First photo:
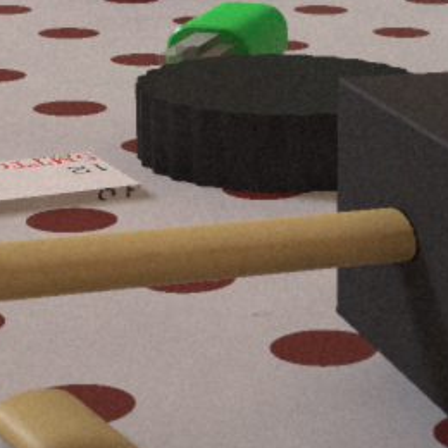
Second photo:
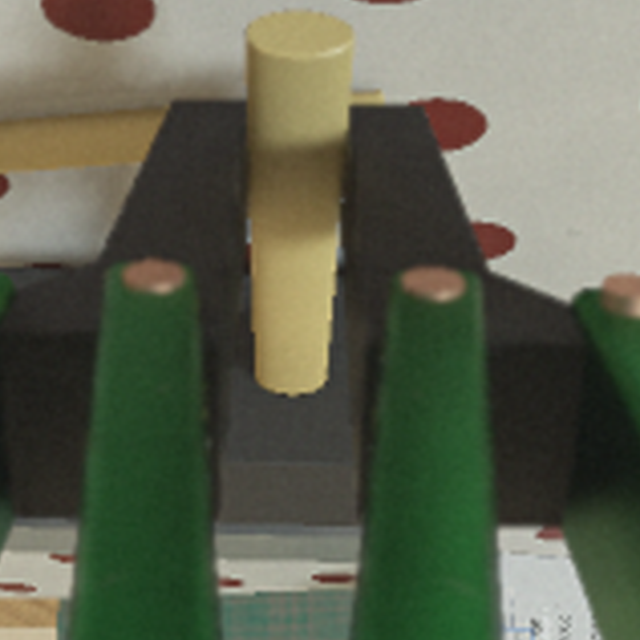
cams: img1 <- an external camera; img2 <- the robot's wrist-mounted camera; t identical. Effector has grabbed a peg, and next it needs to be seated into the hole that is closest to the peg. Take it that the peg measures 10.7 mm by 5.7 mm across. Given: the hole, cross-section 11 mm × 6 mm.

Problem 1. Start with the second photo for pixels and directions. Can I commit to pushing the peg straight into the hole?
Yes. It's lined up and straight, so push it straight in.
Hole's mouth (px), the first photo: (401, 235)
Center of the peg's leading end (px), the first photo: (400, 234)
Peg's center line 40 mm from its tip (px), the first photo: (52, 266)
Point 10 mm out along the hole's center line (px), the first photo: (320, 242)
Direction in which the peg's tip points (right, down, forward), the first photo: [0.89, -0.09, 0.44]
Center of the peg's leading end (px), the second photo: (291, 377)
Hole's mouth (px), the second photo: (291, 376)
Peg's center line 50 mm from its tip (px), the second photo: (294, 223)
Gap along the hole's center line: 0.02 cm
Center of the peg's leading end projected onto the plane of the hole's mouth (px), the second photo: (291, 377)
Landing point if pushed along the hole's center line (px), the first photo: (401, 233)
